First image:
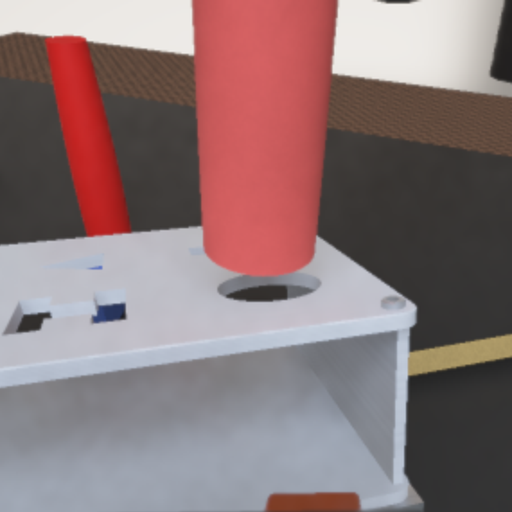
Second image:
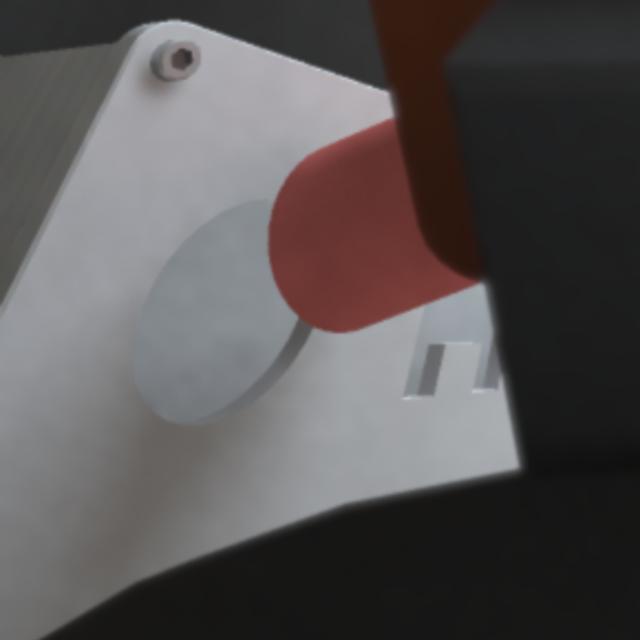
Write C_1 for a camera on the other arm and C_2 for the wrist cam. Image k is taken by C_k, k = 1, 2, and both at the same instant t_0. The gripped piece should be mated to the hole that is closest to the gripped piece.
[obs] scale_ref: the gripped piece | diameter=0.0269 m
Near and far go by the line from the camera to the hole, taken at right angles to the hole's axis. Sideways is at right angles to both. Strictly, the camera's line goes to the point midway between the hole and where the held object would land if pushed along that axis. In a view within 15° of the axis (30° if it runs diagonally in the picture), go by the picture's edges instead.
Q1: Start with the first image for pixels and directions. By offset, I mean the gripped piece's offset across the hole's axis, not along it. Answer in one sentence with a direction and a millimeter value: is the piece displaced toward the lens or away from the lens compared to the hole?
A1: It is displaced 10 mm toward the lens.

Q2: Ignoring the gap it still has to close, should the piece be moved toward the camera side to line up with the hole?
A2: No

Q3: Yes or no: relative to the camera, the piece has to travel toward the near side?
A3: No

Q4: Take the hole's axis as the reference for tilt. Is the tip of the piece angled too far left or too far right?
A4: Too far left

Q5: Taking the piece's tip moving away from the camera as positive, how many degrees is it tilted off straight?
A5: 15°

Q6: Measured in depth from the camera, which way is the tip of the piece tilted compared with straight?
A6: Away from the camera

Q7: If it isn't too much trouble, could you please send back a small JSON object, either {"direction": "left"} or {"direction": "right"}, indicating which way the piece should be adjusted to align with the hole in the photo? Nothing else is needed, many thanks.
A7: {"direction": "right"}
